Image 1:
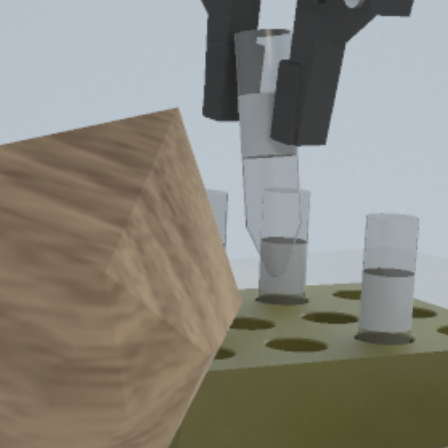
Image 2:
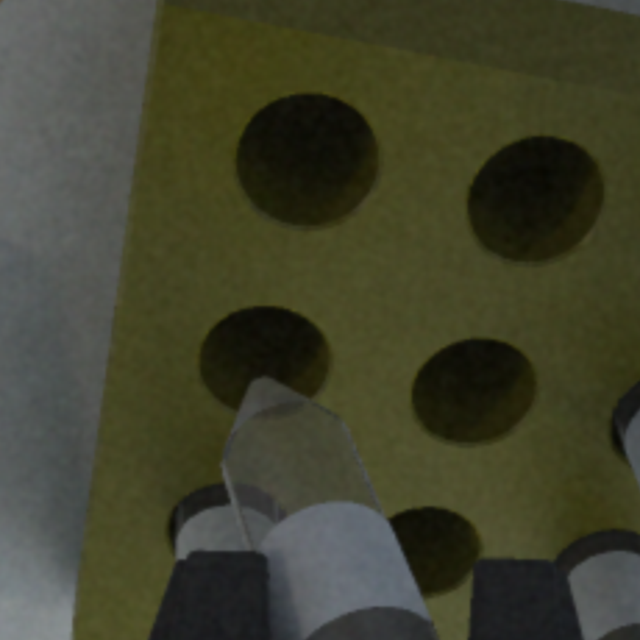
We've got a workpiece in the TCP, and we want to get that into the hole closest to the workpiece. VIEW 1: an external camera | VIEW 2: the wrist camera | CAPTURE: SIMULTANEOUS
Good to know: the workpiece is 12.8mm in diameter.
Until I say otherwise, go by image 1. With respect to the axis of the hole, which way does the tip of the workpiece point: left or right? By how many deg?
6 degrees right

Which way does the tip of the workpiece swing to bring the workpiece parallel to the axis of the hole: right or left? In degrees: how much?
6 degrees left

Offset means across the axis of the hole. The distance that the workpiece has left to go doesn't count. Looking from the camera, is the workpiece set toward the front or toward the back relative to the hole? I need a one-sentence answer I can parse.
It is set toward the front.

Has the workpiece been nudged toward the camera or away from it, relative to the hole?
Toward it

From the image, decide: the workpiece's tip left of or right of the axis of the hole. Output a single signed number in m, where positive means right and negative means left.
-0.005

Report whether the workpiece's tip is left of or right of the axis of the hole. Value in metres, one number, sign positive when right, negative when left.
-0.005

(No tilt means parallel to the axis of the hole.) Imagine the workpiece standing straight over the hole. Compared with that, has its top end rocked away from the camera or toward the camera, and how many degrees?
Away from the camera, 8 degrees.
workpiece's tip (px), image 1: [276, 275]
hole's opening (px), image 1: [296, 344]
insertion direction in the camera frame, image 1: [-0.05, 0.95, 0.32]
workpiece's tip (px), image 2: [262, 390]
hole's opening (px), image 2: [264, 364]
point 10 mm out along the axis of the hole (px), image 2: [268, 414]
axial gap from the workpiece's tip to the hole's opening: 0.017 m
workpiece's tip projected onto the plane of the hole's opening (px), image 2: [257, 304]
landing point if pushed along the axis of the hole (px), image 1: [273, 348]

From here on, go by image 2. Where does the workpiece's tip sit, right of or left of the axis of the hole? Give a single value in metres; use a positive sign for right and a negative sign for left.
0.000
